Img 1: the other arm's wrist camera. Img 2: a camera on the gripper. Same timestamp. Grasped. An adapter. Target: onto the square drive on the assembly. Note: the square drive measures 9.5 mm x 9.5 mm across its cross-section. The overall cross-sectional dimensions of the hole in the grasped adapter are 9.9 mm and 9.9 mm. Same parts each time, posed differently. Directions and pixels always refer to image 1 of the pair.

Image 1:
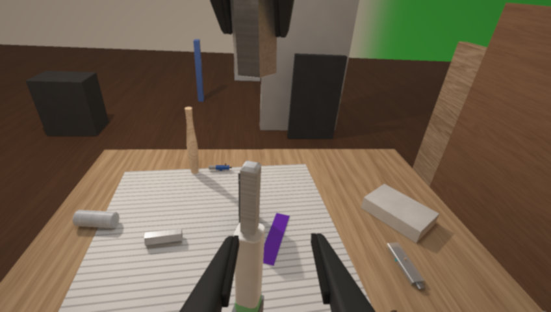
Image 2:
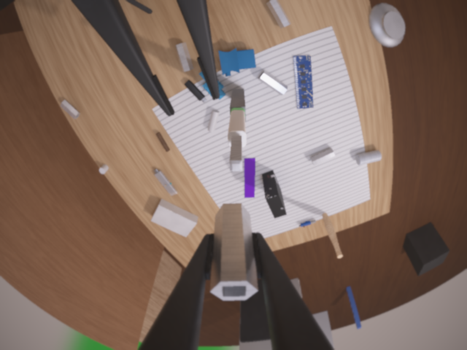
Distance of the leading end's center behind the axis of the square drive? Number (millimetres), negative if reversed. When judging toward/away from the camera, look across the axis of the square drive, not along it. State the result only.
+1

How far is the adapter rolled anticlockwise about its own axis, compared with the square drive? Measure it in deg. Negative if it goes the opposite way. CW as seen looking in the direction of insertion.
-1

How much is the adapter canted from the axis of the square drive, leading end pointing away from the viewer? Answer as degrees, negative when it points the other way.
+1
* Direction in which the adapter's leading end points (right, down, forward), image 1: [-0.01, 0.84, 0.54]

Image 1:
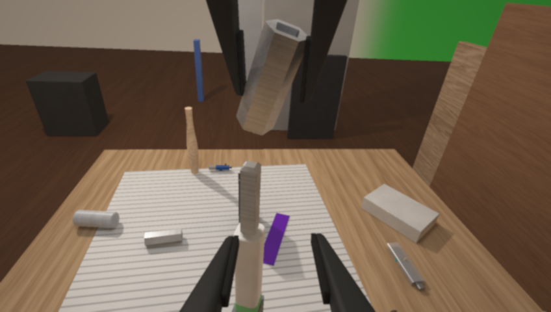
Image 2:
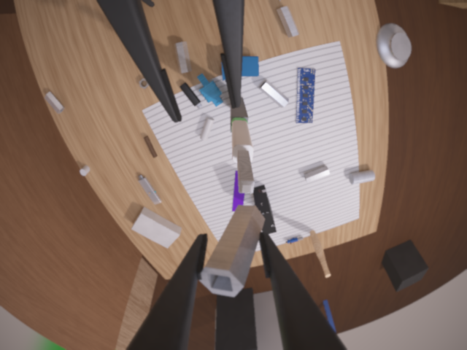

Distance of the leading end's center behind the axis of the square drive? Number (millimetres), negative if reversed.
+4

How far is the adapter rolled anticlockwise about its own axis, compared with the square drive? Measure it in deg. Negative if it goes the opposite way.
+12

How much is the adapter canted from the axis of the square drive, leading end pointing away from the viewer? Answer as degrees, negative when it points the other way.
+12
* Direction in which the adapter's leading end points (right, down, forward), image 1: [-0.32, 0.70, 0.63]

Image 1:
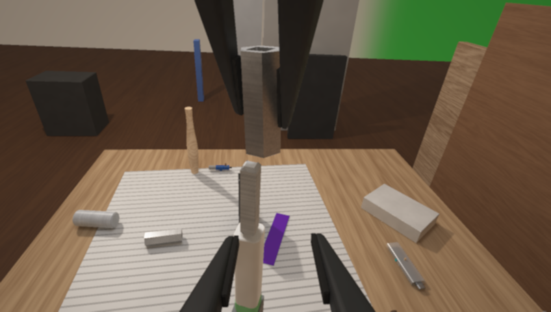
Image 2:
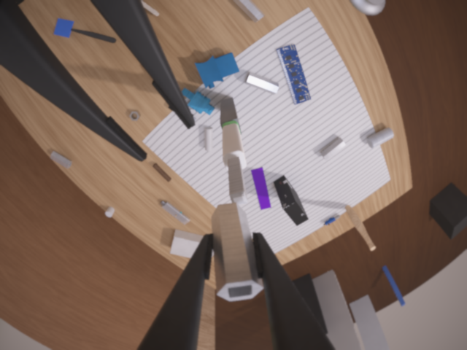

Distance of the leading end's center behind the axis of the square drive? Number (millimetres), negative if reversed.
-3

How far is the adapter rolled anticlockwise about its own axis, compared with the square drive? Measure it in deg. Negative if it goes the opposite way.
-11

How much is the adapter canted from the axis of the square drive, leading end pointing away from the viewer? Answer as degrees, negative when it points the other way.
-3
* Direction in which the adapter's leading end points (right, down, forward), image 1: [0.00, 0.88, 0.48]

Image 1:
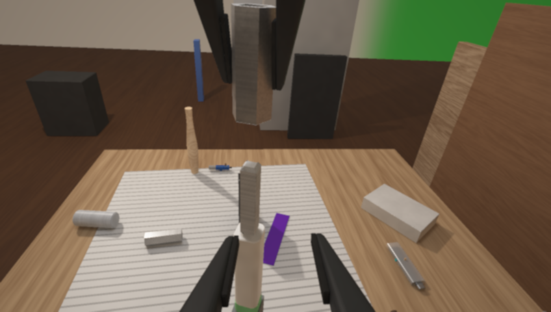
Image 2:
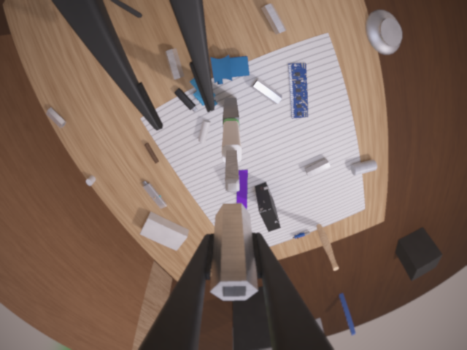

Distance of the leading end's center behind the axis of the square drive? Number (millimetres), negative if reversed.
0

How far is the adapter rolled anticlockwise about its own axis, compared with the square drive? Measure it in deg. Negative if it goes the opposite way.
0

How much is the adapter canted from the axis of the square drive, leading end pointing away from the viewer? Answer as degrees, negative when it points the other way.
0
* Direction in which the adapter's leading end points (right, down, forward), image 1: [-0.06, 0.86, 0.51]

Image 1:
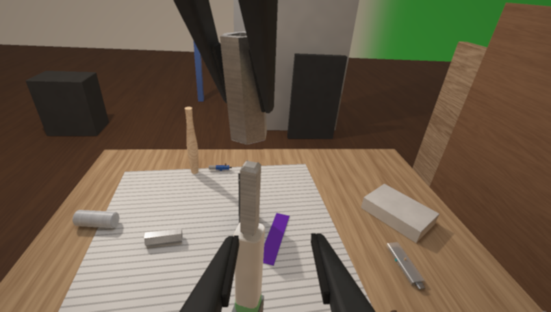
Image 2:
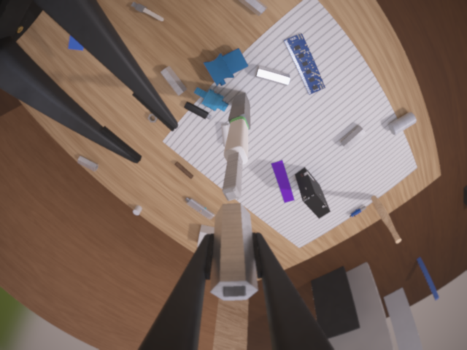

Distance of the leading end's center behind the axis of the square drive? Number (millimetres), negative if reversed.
+2

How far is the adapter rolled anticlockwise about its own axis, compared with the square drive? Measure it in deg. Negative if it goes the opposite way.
-19

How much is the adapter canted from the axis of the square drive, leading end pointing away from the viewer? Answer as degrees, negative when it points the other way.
-1
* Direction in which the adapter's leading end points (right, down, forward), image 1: [0.02, 0.87, 0.50]

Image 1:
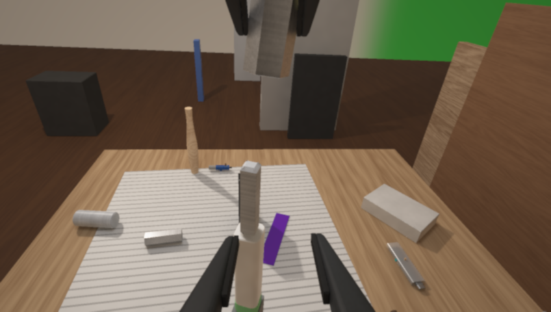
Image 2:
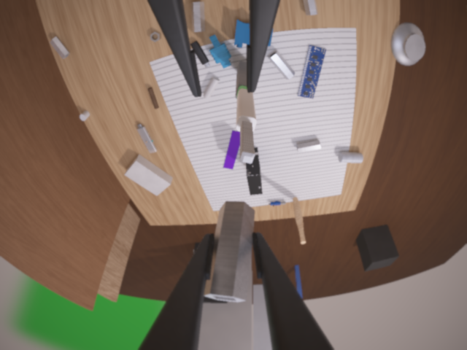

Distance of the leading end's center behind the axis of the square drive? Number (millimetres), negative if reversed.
-8

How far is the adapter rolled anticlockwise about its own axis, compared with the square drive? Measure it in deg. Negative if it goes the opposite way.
+19

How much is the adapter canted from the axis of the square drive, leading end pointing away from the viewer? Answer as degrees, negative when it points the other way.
-6
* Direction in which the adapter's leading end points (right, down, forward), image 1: [-0.16, 0.89, 0.42]
